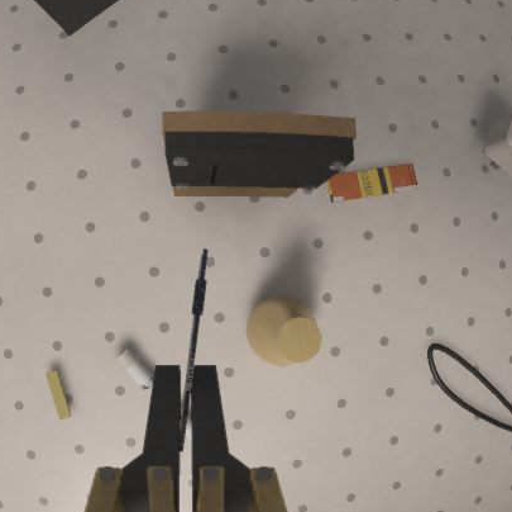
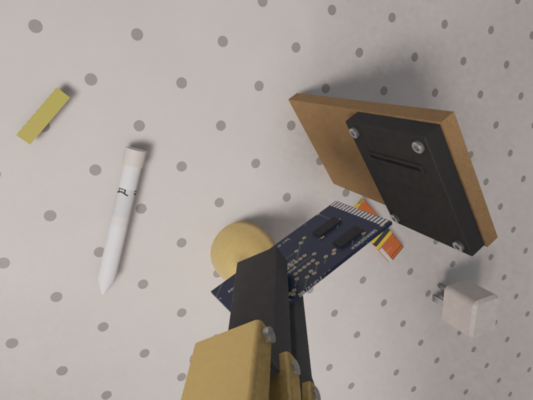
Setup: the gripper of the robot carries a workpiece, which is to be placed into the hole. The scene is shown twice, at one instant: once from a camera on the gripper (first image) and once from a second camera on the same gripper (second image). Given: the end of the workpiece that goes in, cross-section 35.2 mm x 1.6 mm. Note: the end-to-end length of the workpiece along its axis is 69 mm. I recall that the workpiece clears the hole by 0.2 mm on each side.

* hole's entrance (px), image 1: [213, 175]
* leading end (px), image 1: [203, 255]
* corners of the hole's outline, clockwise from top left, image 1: [213, 165], [218, 165], [214, 184], [209, 184]
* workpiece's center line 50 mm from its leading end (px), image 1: [187, 390]
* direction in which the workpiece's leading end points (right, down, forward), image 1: [0.12, -0.99, 0.04]
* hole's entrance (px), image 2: [393, 162]
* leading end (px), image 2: [362, 211]
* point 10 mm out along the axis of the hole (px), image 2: [378, 174]
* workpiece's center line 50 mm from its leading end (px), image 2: [269, 281]
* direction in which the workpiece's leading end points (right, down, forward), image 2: [0.78, -0.53, 0.32]
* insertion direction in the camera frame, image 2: [0.77, -0.61, 0.21]
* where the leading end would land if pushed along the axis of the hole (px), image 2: [420, 162]
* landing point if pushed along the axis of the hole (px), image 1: [203, 163]
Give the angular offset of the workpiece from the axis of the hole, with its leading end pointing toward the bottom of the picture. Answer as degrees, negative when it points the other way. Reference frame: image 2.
3
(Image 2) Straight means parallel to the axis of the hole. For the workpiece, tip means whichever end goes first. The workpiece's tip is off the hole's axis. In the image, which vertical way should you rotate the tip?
Up
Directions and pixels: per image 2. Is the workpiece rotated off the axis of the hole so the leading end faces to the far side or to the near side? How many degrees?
far side, 8 deg
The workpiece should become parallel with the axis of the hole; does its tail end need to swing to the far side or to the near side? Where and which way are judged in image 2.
far side
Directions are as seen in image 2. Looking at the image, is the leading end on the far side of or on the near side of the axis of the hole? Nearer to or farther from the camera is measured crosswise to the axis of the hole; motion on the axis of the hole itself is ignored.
near side
